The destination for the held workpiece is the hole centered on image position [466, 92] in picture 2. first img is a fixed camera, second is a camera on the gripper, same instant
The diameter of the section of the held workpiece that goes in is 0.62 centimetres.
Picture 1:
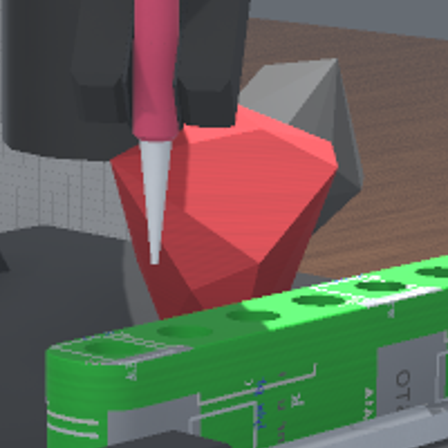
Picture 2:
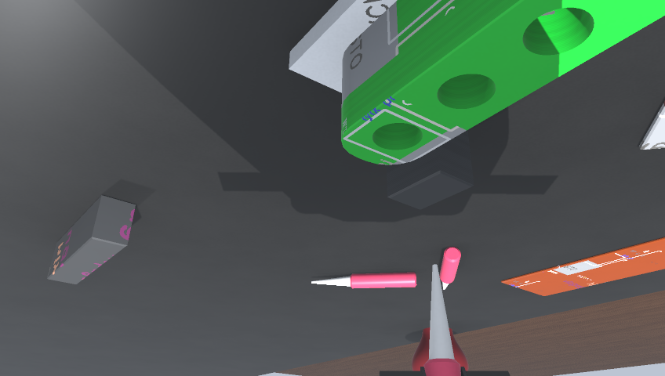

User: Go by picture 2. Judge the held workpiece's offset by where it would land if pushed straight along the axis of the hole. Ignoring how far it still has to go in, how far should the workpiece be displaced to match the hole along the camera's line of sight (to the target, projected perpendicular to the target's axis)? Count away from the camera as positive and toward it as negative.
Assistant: -42.7 mm

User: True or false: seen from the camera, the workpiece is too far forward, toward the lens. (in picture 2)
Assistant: False

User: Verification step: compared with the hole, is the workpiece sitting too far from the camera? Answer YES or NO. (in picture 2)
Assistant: YES

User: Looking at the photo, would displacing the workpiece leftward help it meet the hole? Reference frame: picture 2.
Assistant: No

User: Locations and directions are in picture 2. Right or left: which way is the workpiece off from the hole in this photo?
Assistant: It's off to the left.

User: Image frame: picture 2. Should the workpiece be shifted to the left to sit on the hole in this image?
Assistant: No
